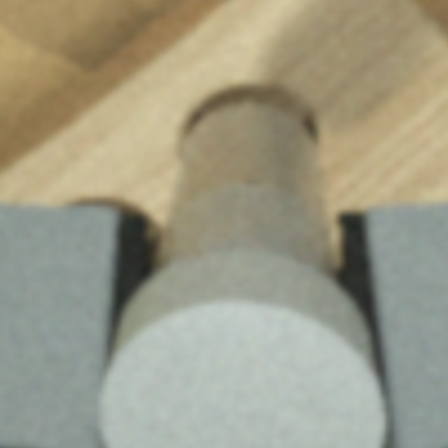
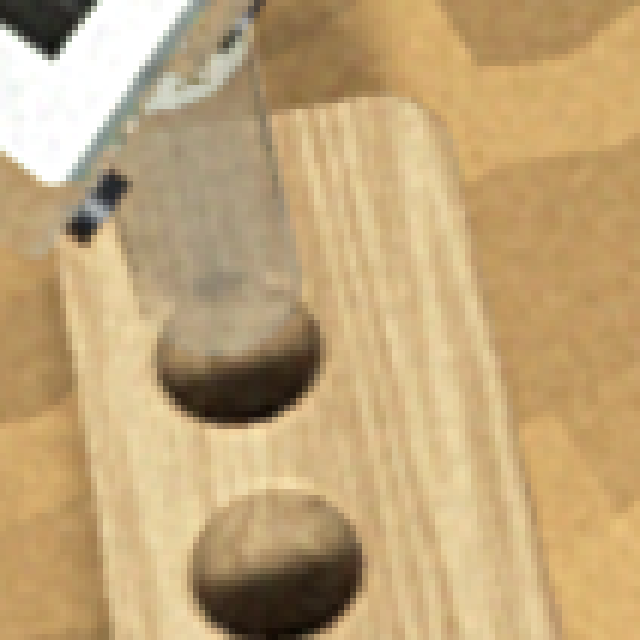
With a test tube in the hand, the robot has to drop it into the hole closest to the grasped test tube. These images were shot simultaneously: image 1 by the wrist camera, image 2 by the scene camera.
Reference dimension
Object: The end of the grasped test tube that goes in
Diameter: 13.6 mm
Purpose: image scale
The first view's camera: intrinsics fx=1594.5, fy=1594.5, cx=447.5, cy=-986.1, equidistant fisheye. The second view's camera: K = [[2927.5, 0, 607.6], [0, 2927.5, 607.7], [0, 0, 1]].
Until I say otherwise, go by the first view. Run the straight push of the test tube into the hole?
Yes. It's lined up and straight, so guide it straight in.
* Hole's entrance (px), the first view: (252, 146)
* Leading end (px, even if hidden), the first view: (250, 164)
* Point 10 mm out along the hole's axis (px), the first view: (252, 168)
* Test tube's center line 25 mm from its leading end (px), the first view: (248, 230)
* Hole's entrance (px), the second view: (237, 347)
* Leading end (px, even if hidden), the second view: (220, 289)
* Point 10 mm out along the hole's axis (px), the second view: (221, 282)
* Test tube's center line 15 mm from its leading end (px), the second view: (193, 183)
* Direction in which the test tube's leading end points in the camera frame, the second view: [0.02, 0.44, 0.90]
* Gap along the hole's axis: 8.9 mm
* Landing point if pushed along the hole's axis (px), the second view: (234, 347)
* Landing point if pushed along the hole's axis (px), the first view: (251, 145)
